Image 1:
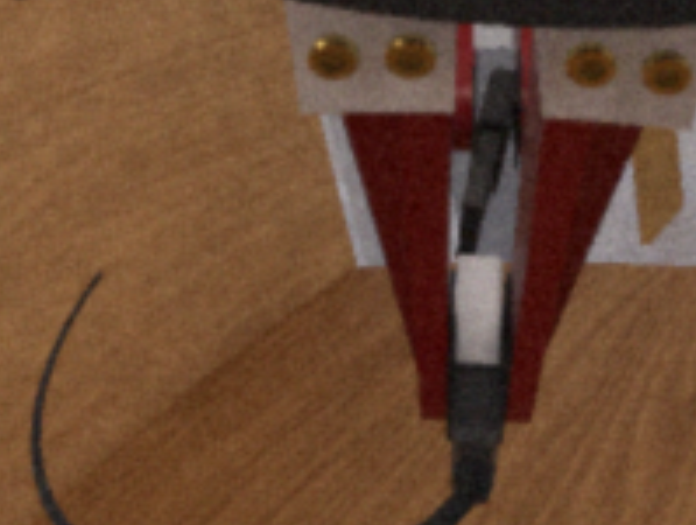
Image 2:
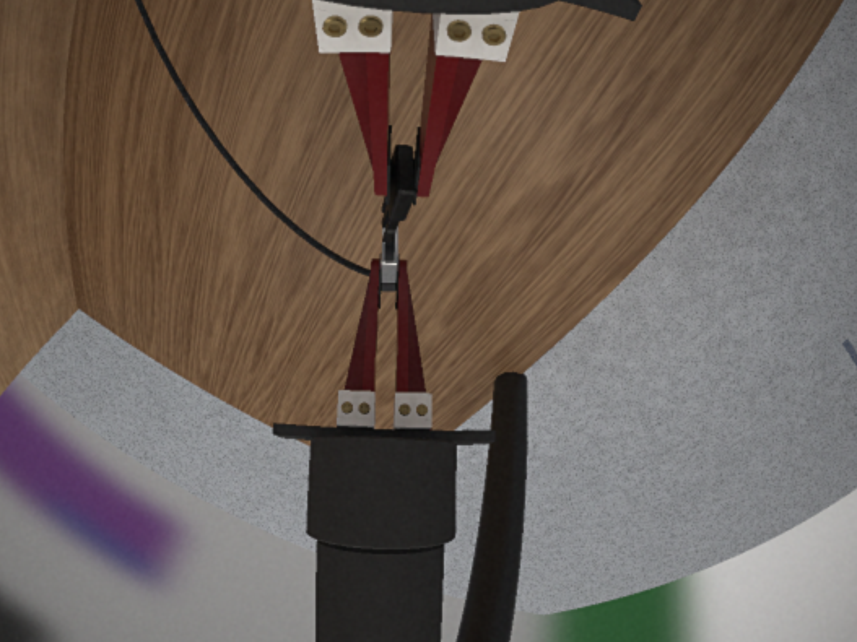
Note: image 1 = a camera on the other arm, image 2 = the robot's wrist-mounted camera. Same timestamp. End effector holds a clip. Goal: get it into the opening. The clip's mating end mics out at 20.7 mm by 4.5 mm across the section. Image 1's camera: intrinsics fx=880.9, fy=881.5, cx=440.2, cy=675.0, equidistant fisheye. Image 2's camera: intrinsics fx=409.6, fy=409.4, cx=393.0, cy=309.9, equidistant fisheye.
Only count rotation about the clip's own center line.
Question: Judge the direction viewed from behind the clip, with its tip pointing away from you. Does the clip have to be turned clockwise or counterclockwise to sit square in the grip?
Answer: Clockwise
